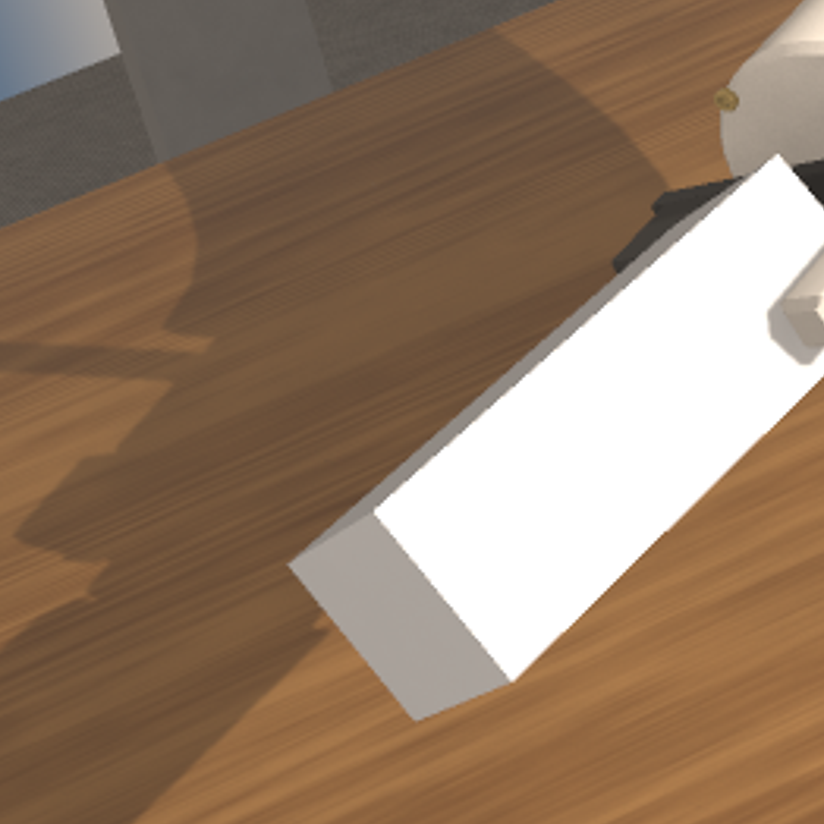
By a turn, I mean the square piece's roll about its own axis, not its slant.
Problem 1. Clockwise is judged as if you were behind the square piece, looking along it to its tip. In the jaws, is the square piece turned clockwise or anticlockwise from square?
Clockwise
